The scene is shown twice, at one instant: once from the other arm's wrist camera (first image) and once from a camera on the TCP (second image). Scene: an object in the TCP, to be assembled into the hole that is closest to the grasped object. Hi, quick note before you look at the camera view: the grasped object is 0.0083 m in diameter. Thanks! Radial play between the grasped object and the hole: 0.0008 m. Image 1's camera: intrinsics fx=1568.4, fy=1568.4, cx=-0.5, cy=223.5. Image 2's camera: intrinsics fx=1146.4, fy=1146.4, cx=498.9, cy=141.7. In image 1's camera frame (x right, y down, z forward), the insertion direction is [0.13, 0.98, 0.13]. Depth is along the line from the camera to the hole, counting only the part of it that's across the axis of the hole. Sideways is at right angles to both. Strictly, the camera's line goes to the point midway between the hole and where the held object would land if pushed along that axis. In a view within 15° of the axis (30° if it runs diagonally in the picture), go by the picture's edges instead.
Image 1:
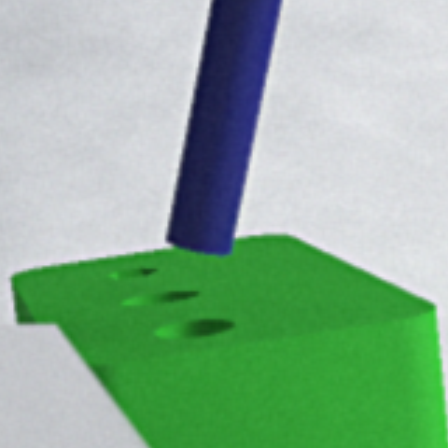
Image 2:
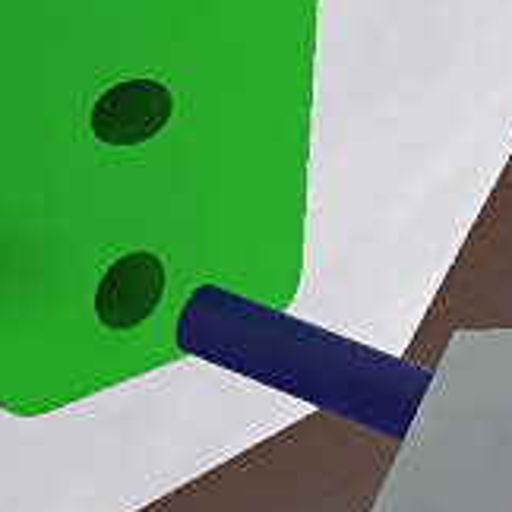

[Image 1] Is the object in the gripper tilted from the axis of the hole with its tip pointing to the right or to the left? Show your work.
Tip at (198, 246)
30 mm back along its center line: (246, 3)
If it were straight, that would be at (168, 1)
The difference has a component of 76.4 px to the right
At about 8.46 px/mm, that's 76.4 / 8.46 = 9.0 mm
Its rear end leans asin(9.0 / 30) = 17° that way, so its tip points to the left
Final answer: left
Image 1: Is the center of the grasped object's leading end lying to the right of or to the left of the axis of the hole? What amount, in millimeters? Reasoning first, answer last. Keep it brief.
Tip at (198, 246), hole at (194, 328)
Gap along the axis ≈ 10.2 mm
Pushed straight in, it lands at (208, 327)
Its miss has a component of 13.4 px to the right
Scale that way ≈ 8.15 px/mm
Offset = 13.4 / 8.15 = 1.6 mm
Final answer: right, 1.6 mm
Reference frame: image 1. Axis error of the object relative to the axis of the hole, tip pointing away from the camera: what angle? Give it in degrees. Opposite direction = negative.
3
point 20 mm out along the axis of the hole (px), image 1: (175, 169)
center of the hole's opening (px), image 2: (131, 290)
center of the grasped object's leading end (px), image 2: (197, 317)
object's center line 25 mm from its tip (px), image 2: (388, 394)
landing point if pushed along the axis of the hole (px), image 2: (142, 288)
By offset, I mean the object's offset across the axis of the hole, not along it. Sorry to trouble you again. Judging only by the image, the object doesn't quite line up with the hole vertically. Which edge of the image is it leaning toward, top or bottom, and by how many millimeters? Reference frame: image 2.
Top, 0.9 mm
